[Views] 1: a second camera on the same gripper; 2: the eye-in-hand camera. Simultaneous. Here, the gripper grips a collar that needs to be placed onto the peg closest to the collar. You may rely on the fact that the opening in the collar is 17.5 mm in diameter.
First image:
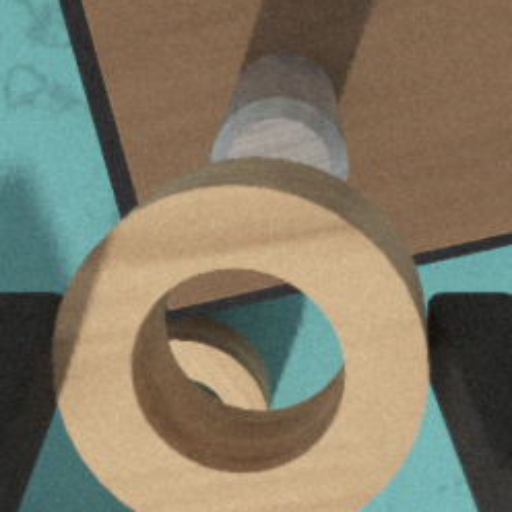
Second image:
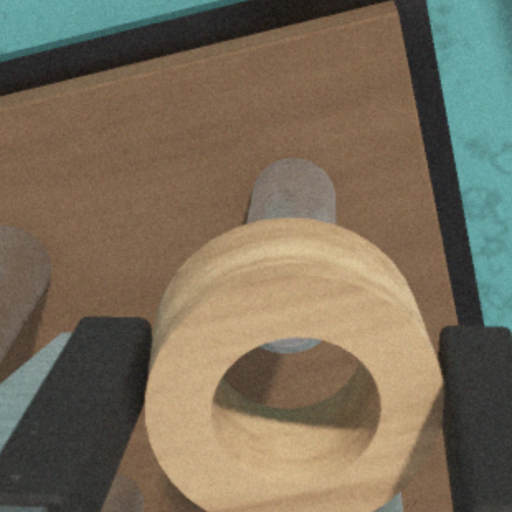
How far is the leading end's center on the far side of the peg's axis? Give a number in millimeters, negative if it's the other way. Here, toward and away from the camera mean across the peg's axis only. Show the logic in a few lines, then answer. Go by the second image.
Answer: Leading end at (288, 343), peg at (285, 310)
Gap along the axis ≈ 29.0 mm
Pushed straight on, it lands at (294, 253)
Its miss has a component of 57.4 px to the near side
Scale that way ≈ 6.59 px/mm
Offset = 57.4 / 6.59 = 8.7 mm
So: -8.7
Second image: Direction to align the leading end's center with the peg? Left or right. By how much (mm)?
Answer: Left, 0.7 mm
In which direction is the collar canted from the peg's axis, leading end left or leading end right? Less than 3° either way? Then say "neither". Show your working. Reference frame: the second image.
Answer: Leading end at (288, 343)
10 mm back along its center line: (293, 386)
If it were straight, that would be at (285, 383)
The difference has a component of 7.8 px right
At about 9.37 px/mm, that's 7.8 / 9.37 = 0.8 mm
Its tail end leans asin(0.8 / 10) = 5° that way, so its leading end points left
So: Left
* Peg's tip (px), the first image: (278, 170)
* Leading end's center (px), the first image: (258, 321)
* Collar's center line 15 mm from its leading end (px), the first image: (238, 370)
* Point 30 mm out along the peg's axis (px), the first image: (273, 232)
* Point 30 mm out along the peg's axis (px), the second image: (277, 413)
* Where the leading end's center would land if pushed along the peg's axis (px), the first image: (266, 245)
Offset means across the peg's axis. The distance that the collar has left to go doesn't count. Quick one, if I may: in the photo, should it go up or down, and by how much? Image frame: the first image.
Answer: Up, 8.6 mm
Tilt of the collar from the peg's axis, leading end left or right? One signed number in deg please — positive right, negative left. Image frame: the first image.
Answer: 5
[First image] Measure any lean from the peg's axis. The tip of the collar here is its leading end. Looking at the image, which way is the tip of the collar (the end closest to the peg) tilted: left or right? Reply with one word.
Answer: right
